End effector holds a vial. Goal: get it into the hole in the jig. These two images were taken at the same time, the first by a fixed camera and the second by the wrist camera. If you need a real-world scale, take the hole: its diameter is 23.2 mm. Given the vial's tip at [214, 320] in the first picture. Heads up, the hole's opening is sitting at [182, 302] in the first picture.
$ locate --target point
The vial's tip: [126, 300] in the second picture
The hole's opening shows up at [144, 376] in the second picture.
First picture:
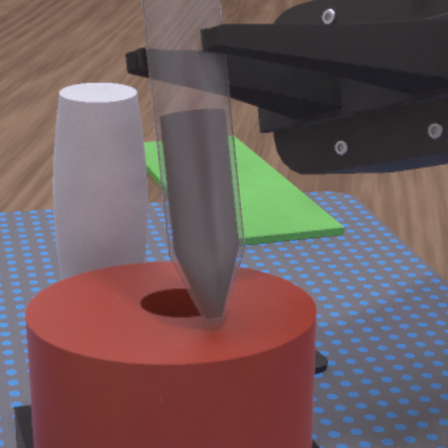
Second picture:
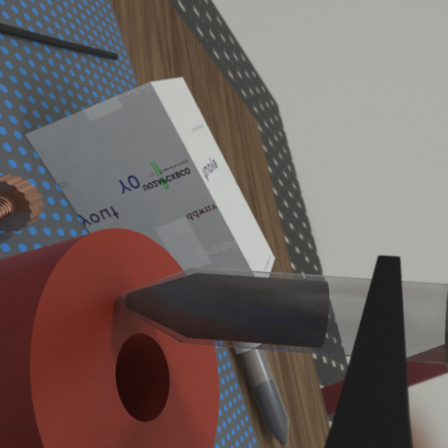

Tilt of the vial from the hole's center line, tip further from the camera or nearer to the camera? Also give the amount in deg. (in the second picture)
2° nearer
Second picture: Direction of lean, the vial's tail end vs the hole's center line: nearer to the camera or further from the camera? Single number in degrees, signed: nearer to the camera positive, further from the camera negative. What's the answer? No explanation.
-2
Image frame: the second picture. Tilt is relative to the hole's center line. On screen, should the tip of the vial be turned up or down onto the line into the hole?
down
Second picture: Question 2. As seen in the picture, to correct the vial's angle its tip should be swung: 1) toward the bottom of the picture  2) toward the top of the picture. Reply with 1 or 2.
1
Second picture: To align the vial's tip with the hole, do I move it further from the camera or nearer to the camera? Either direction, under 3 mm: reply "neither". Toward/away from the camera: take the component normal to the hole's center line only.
further
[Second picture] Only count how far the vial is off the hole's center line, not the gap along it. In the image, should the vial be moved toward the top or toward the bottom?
Bottom
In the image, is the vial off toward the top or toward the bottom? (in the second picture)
Top
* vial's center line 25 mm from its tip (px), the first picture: [203, 223]
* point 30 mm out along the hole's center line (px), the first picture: [181, 195]
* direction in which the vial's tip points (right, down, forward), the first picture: [0.11, 0.99, 0.05]
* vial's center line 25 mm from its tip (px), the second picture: [218, 306]
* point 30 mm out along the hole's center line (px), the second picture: [250, 348]
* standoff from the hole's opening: 2 mm
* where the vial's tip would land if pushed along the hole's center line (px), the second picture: [119, 302]
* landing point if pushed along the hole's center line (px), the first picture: [214, 328]
